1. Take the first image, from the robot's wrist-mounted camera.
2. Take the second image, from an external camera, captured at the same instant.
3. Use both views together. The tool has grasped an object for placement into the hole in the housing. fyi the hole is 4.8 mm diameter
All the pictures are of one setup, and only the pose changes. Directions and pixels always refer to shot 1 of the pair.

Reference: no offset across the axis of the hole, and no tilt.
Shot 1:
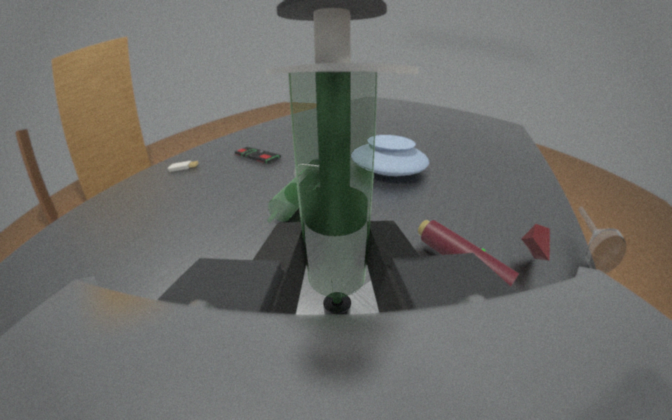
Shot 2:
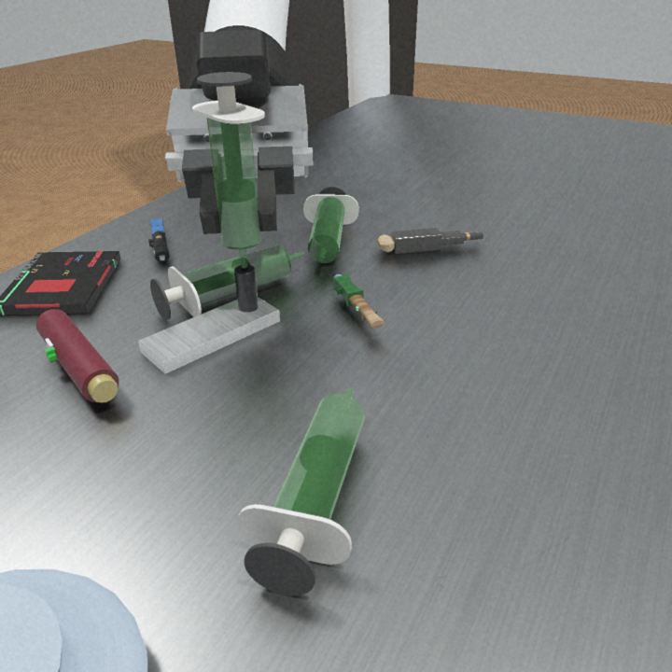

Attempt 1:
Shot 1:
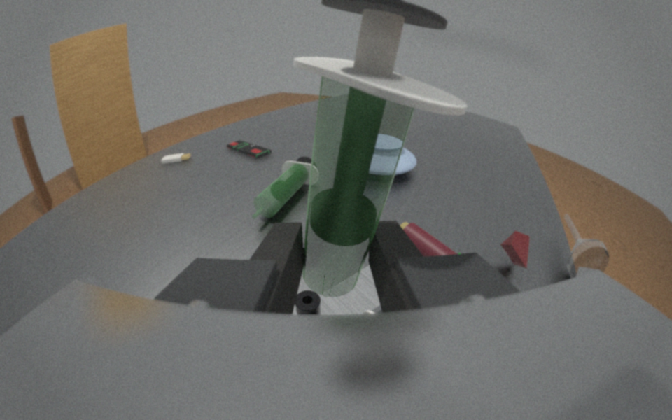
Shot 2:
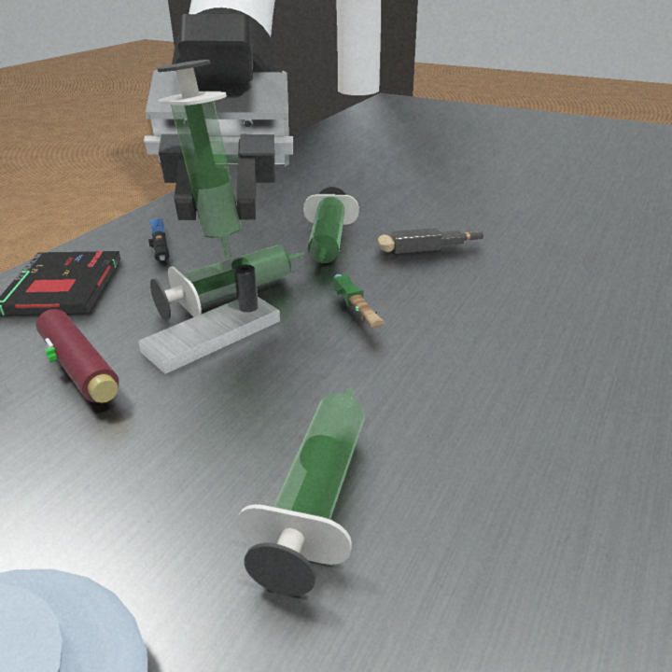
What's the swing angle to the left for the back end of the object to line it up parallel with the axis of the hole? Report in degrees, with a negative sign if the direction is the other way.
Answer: 6

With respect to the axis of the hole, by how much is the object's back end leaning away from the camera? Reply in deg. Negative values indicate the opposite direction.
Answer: -6

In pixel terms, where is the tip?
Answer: [325, 293]

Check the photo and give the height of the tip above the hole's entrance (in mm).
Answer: 6.9 mm

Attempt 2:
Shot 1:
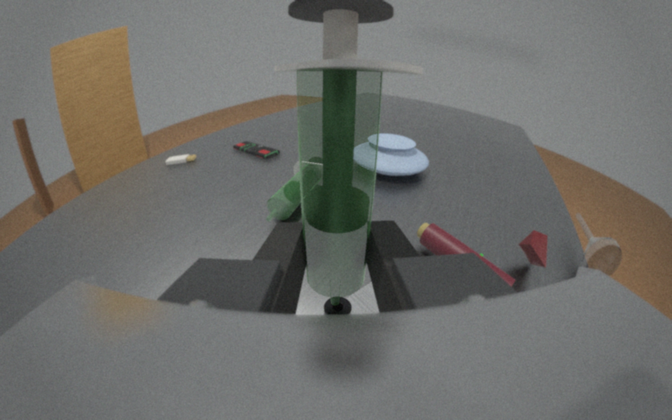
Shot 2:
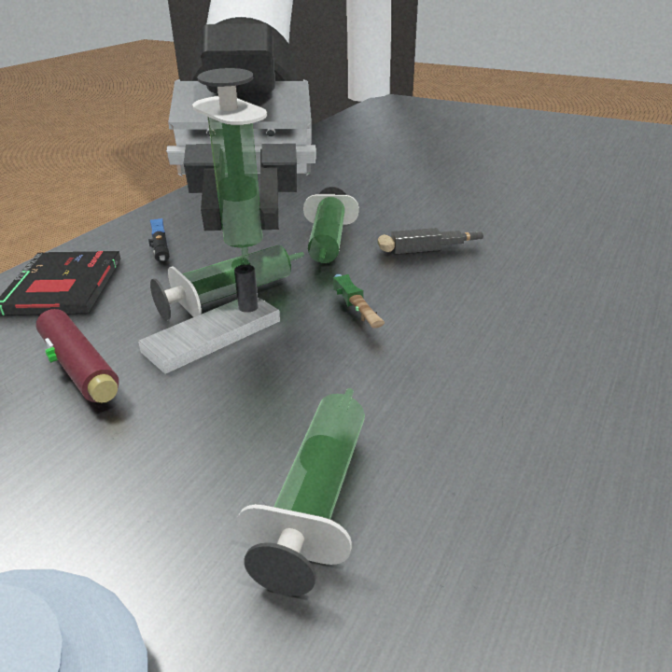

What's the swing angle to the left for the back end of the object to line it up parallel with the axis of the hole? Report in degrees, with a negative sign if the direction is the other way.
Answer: 0

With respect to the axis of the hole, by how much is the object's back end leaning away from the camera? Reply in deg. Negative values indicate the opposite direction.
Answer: 4

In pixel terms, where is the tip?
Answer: [335, 302]

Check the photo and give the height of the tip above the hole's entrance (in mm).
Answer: 3.5 mm

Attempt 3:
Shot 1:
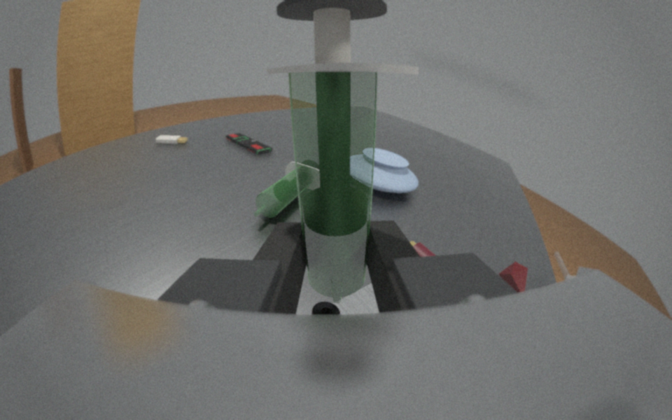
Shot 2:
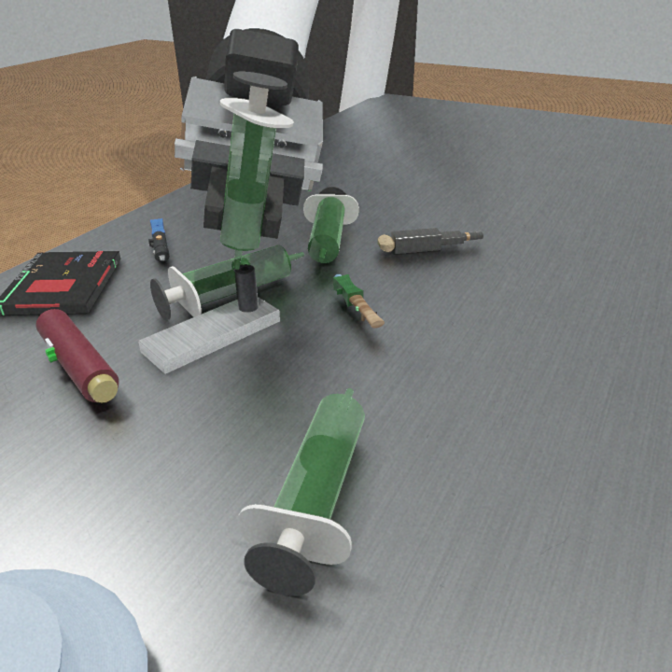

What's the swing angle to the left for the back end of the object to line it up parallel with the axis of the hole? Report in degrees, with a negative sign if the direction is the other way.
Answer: -12

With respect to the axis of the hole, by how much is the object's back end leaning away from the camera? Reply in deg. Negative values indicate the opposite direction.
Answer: -4

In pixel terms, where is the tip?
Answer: [337, 300]

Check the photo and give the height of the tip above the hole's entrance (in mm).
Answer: 3.0 mm

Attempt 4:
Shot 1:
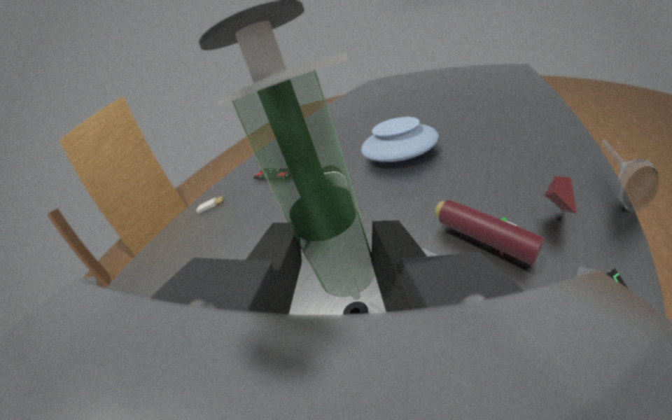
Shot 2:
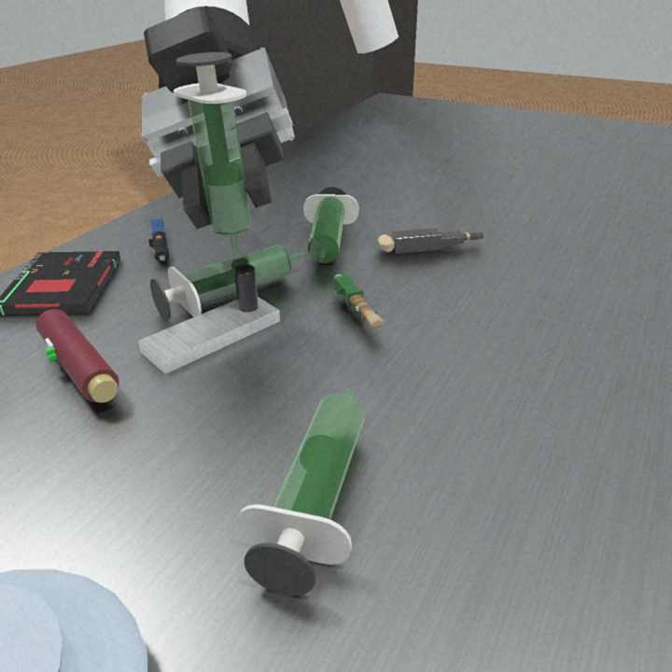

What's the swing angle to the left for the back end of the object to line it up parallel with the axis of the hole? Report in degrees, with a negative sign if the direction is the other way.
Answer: 3

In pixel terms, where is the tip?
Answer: [356, 296]

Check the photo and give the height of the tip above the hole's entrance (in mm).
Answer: 10.5 mm
